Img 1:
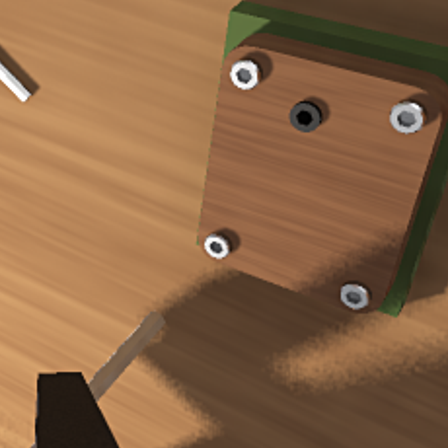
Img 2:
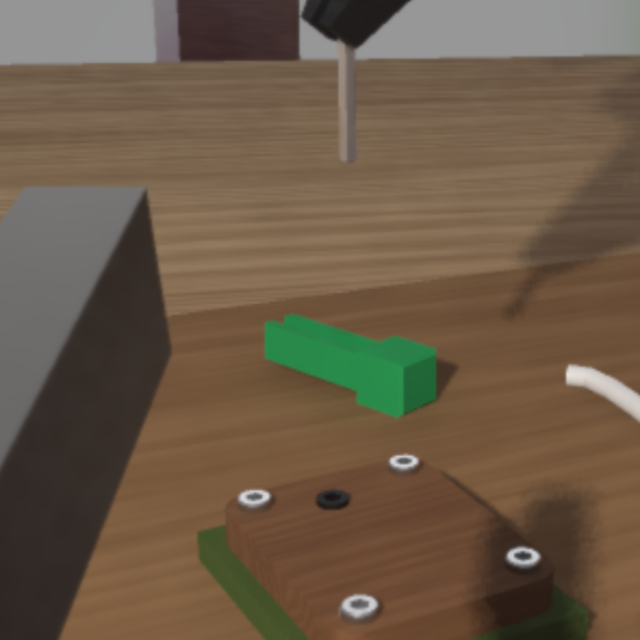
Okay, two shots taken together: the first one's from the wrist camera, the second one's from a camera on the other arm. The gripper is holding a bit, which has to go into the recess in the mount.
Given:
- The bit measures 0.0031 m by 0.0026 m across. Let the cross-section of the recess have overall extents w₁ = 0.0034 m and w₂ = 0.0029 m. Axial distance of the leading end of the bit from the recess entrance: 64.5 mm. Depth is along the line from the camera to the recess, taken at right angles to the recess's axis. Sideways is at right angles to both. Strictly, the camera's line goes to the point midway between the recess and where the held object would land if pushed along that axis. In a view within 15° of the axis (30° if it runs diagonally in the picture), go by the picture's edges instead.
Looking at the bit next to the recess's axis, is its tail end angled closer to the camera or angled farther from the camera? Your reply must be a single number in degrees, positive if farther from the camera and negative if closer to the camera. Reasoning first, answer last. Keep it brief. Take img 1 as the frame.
If it were straight, the bit would be seen about 46° from end-on
It's seen about 52° from end-on
Its tail end leans 52 - 46 = 6° farther from the camera, so its tip points closer to the camera
=> +6
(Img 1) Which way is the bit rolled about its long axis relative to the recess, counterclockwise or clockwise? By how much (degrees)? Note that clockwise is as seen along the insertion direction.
Unclear from this view: somewhere between 24° clockwise and 8° counterclockwise. A closer look or another angle would help.
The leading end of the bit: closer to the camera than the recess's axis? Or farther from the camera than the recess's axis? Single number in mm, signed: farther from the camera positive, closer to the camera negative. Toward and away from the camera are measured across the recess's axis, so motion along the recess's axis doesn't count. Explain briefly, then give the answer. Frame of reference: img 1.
Img 1: tip at (157, 317), recess at (304, 117)
Img 2: tip at (348, 160), recess at (332, 496)
Let g be the gap along the axis, d the offset away from img 1's camera, and s the offset to the right in img 1
s ≈ 3.3 mm
In img 1 it looks 36.0 mm out along the axis: 0.53 g + 0.85 d - 0.01 s = 36.0
In img 2 it looks 56.5 mm out along the axis: 0.89 g - 0.46 d = 56.5
Solving: g = 64.6 mm, d = 2.1 mm
=> +2.1
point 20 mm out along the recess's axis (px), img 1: (263, 164)
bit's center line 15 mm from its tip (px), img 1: (103, 378)
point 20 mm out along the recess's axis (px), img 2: (331, 398)
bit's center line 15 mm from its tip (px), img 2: (346, 73)
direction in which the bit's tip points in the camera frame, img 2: [-0.03, 0.91, 0.42]
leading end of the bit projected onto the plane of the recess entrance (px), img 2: (350, 501)
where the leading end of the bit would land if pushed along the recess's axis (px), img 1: (311, 135)
